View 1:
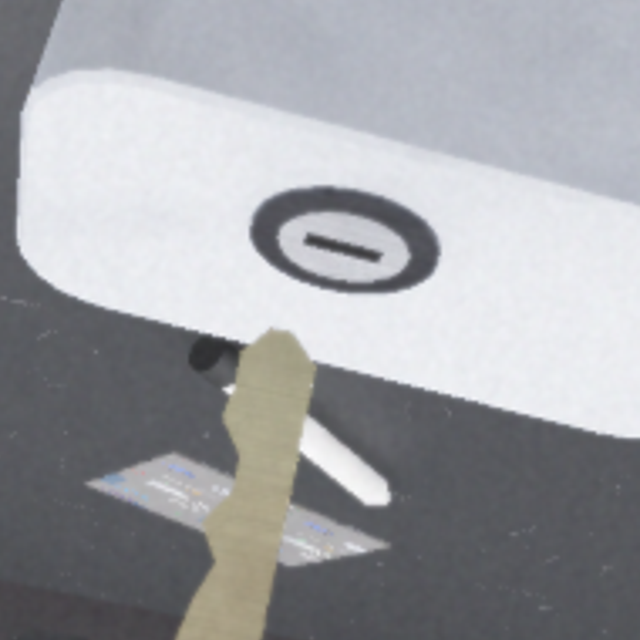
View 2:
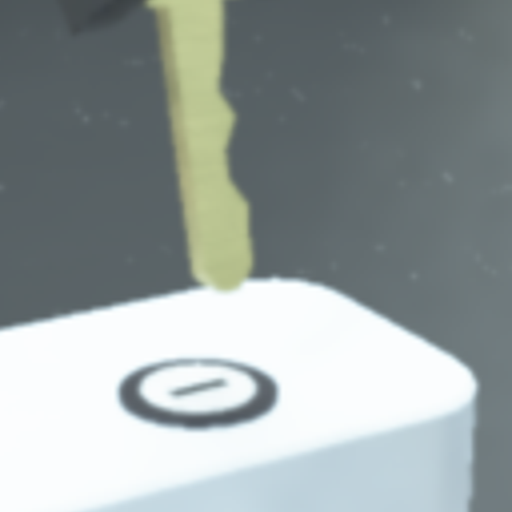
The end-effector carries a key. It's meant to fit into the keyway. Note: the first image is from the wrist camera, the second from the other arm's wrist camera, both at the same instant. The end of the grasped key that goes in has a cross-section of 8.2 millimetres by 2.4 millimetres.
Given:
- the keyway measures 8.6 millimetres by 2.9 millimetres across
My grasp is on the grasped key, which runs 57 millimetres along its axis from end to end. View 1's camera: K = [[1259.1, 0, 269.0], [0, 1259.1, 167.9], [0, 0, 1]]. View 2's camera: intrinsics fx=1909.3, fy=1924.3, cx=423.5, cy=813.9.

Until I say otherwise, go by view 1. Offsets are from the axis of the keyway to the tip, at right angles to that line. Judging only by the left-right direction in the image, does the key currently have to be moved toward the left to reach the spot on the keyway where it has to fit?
No
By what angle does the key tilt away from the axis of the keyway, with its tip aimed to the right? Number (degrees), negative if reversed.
1
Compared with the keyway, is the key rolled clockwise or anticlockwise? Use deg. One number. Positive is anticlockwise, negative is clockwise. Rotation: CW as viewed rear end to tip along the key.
10
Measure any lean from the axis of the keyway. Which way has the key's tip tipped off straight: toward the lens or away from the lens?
Toward the lens, by 12°.
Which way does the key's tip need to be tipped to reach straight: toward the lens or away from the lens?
Away from the lens, by 12°.
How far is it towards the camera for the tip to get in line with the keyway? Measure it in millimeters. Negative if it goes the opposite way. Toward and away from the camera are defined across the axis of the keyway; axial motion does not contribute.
-1
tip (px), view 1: (282, 332)
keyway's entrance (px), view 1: (343, 248)
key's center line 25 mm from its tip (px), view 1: (228, 581)
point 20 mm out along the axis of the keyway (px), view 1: (313, 420)
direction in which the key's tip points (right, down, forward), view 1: [0.21, -0.91, 0.35]
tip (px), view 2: (228, 292)
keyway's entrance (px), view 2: (198, 388)
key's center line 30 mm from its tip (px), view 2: (193, 33)
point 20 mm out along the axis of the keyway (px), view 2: (193, 231)
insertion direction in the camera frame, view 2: [-0.04, 0.82, 0.58]
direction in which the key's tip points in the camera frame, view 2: [0.09, 0.90, 0.43]
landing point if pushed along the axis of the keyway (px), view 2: (229, 380)
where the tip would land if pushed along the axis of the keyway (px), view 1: (301, 237)
